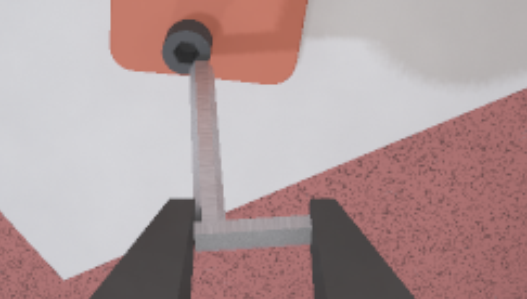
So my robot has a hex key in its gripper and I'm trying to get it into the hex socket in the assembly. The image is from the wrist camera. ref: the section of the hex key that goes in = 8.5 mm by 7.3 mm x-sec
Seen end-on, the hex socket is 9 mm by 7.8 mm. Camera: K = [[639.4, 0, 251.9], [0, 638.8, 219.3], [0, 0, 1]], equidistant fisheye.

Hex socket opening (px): (186, 53)
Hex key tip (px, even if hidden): (201, 68)
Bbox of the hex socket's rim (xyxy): [174, 42, 198, 63]
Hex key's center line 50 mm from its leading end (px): (206, 169)
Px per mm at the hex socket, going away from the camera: 2.6
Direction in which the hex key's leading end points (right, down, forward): [-0.09, -0.75, 0.65]
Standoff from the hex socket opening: 2.2 mm
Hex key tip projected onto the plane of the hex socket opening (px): (201, 65)

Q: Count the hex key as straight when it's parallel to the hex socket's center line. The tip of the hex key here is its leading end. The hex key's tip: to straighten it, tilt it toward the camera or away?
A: Away, by 9°.

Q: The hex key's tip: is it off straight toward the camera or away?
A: Toward, by 9°.

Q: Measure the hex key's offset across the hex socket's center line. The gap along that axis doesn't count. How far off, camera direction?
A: 3.7 mm too far from the camera.

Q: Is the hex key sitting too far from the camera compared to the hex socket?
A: Yes

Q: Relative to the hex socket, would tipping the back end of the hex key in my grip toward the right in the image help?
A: No
